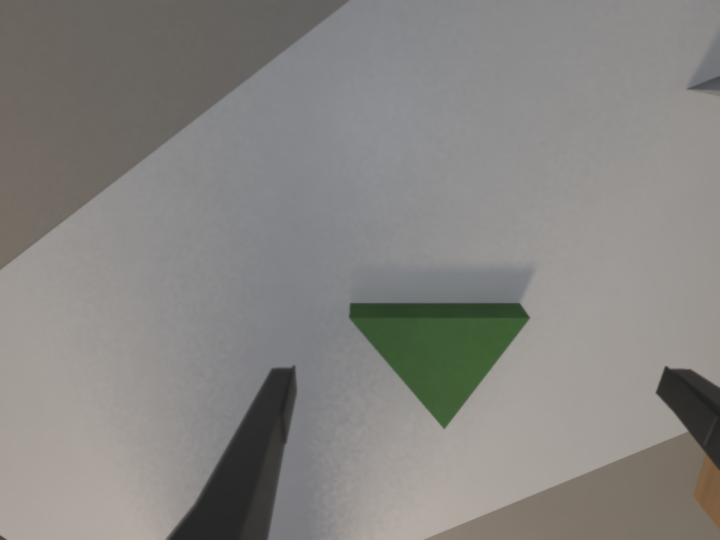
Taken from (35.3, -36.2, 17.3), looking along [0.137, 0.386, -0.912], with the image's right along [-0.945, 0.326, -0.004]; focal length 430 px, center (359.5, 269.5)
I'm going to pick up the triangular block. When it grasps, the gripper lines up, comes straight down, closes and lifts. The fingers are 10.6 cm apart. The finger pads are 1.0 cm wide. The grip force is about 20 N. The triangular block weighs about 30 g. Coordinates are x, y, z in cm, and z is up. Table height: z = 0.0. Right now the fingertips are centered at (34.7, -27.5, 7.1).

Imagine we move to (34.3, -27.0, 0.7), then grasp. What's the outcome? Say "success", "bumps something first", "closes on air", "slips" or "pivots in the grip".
closes on air

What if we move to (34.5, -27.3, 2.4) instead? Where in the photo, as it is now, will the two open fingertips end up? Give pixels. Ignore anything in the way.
(321, 303) and (590, 304)

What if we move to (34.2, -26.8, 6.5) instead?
(324, 376) and (666, 377)

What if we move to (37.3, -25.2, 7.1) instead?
(250, 452) and (582, 453)

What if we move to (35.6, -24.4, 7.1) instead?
(307, 458) and (636, 459)

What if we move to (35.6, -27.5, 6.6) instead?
(271, 374) and (617, 375)

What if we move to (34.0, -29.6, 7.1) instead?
(291, 312) and (682, 313)
